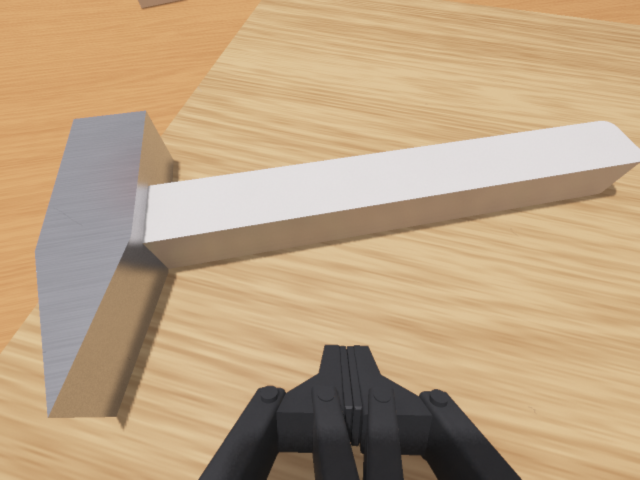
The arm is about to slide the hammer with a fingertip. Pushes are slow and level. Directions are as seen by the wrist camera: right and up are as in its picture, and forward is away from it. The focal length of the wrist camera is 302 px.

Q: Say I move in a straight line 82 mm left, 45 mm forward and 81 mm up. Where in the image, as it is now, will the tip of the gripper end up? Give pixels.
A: [173, 163]

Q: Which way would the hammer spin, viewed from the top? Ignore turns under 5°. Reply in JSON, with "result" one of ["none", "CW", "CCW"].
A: {"result": "CCW"}
